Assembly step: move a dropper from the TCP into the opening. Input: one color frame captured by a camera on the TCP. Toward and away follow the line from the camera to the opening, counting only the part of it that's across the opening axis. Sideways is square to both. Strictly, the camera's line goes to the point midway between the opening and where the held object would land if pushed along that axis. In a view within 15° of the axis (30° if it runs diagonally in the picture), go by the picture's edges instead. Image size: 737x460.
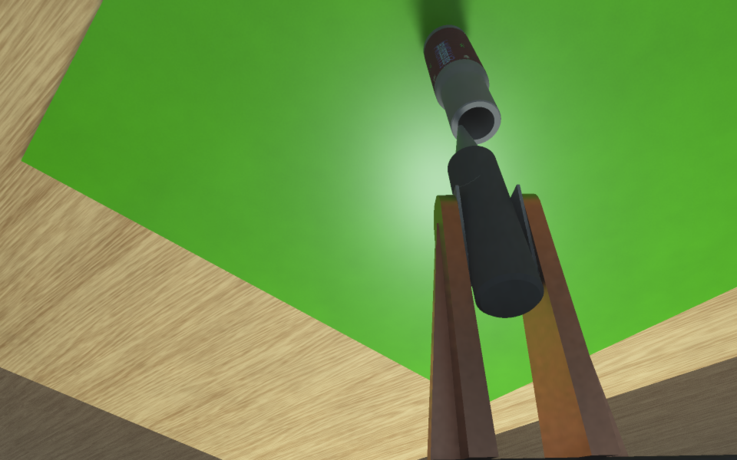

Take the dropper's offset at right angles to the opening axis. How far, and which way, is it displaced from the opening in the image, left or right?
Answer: 5 mm left
